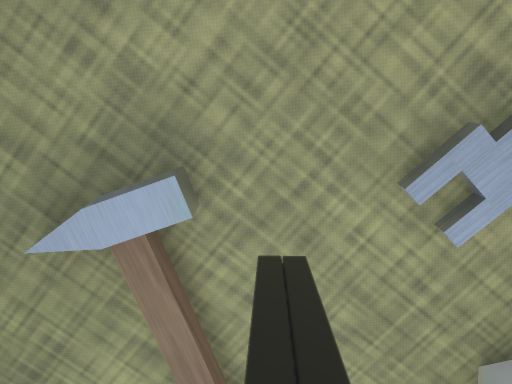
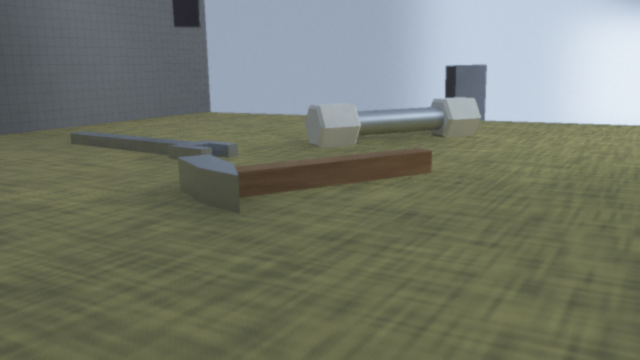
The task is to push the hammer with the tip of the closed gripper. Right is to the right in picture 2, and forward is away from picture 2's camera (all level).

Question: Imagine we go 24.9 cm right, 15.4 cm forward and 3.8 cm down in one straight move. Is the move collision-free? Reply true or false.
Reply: true
